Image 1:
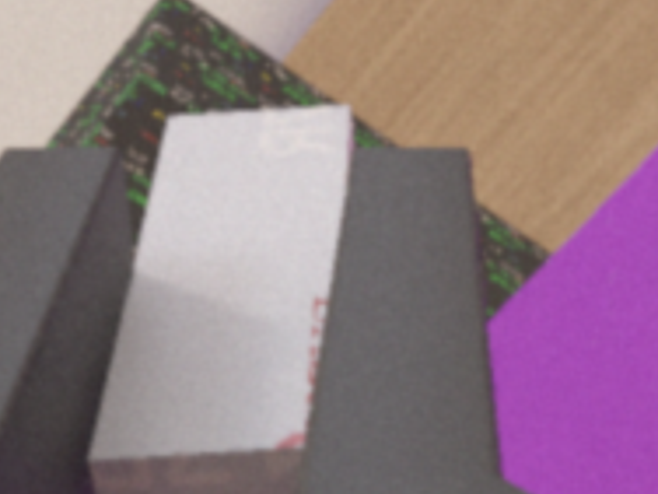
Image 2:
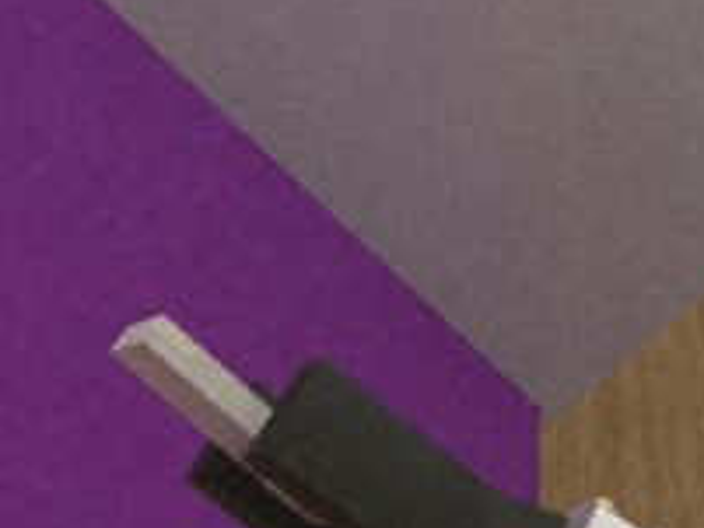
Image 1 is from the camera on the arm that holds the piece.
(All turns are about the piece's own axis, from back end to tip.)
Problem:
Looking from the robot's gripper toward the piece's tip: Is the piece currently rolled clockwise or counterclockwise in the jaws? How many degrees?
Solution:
counterclockwise, 3°
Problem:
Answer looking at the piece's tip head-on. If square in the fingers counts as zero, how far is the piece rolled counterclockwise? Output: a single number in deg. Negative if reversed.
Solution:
-3
